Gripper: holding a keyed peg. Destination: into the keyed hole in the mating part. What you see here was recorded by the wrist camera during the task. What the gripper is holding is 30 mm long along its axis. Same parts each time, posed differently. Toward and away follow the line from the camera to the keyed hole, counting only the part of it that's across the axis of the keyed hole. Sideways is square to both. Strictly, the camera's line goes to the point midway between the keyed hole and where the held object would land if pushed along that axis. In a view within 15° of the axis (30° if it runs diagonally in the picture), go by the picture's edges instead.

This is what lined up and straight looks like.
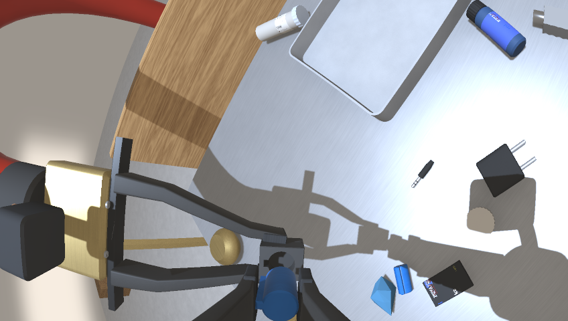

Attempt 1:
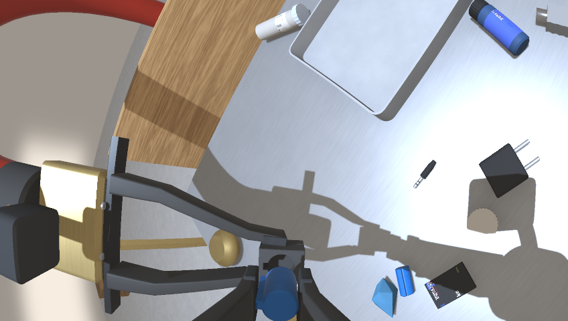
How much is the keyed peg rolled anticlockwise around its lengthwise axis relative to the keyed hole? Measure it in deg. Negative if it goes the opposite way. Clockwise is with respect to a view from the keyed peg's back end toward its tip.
0
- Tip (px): (280, 279)
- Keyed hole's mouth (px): (281, 267)
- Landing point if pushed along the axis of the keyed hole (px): (281, 267)

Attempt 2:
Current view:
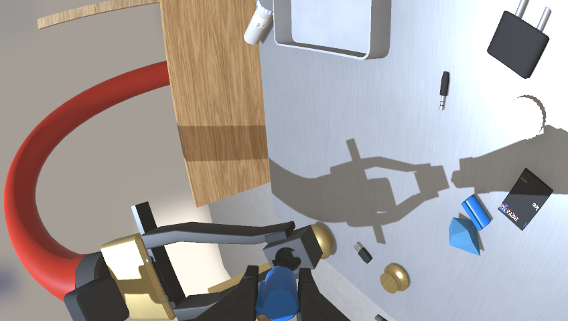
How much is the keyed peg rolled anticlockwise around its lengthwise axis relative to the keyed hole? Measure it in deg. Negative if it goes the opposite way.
-8
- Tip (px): (280, 279)
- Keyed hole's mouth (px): (287, 259)
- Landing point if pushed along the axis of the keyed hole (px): (295, 259)

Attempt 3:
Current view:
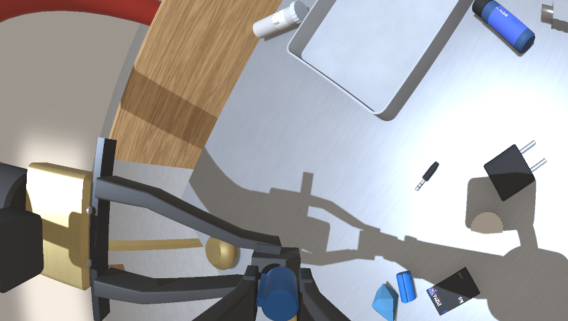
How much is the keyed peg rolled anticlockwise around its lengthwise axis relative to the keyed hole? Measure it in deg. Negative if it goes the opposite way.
-9
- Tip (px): (281, 279)
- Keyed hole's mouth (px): (275, 277)
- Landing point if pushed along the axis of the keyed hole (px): (281, 274)

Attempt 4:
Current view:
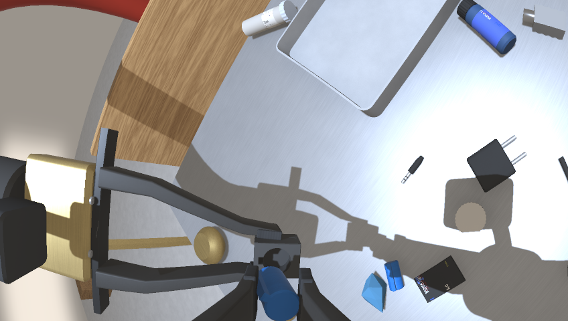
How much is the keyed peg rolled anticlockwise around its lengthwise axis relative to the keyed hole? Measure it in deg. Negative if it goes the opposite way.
-30
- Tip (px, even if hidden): (269, 279)
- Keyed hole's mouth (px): (276, 261)
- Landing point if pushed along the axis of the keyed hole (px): (268, 268)

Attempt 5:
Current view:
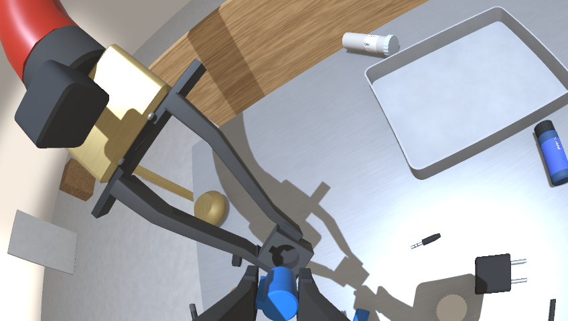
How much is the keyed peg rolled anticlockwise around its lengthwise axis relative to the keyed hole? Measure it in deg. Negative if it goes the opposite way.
29
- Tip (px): (280, 279)
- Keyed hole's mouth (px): (285, 257)
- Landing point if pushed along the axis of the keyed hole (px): (281, 264)

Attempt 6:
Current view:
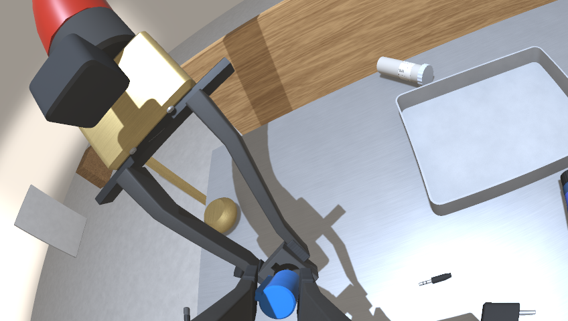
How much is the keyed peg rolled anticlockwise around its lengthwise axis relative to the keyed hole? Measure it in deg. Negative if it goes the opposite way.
26
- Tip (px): (287, 283)
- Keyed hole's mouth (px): (287, 277)
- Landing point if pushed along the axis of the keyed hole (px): (288, 277)

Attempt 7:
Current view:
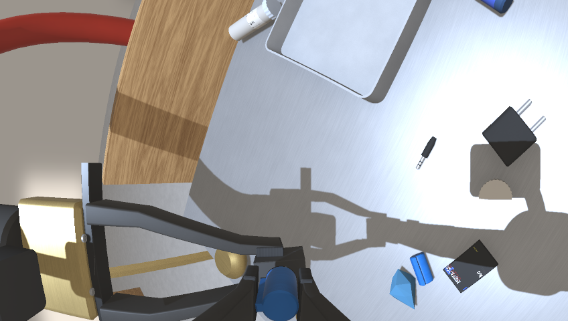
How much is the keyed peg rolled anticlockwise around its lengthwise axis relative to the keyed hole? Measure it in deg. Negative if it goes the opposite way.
0
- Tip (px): (281, 279)
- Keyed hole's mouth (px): (281, 280)
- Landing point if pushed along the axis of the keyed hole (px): (281, 279)
